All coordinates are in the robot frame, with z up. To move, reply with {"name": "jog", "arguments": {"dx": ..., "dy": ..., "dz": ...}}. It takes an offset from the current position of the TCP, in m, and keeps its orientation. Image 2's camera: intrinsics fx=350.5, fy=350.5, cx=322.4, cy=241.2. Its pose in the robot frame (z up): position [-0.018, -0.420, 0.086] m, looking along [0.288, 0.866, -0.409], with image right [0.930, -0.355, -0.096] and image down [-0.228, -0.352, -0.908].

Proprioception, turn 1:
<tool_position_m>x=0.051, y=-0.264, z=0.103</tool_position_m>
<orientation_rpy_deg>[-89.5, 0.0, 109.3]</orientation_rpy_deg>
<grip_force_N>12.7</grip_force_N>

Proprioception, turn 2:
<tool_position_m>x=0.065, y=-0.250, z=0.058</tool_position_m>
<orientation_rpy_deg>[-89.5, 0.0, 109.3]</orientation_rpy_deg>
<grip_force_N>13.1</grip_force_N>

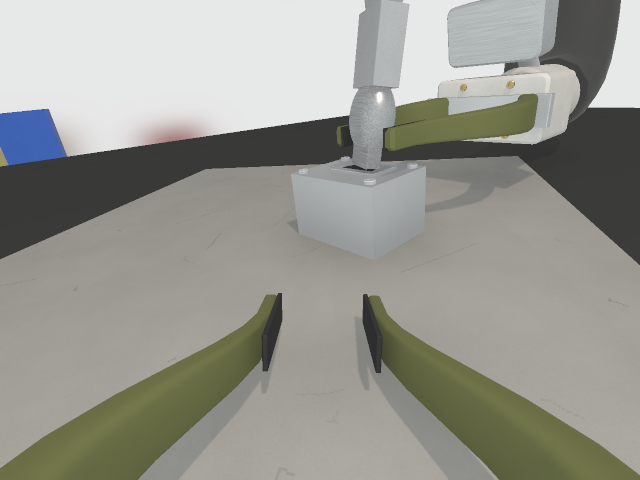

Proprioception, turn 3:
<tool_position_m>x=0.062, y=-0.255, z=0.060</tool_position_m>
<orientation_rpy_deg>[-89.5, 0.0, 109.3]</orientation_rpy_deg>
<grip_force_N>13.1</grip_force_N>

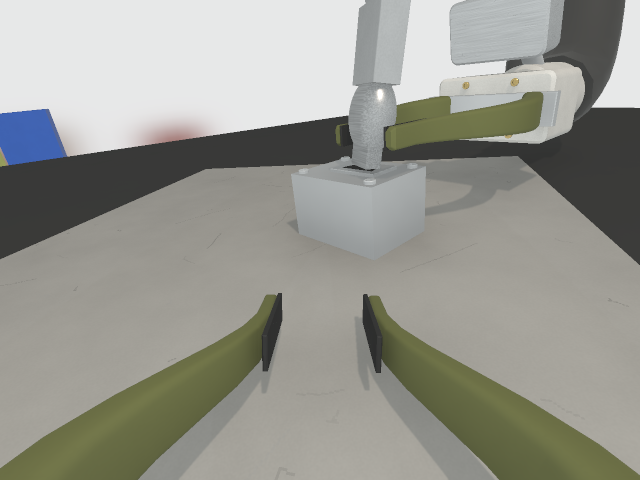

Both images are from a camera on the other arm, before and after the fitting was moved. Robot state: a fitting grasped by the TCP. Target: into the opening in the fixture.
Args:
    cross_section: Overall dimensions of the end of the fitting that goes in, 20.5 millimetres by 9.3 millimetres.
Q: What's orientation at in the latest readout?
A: [-89.5, 0.0, 109.3]
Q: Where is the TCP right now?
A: x=0.062, y=-0.255, z=0.060
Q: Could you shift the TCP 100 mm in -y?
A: {"name": "jog", "arguments": {"dx": 0.000, "dy": -0.100, "dz": 0.000}}
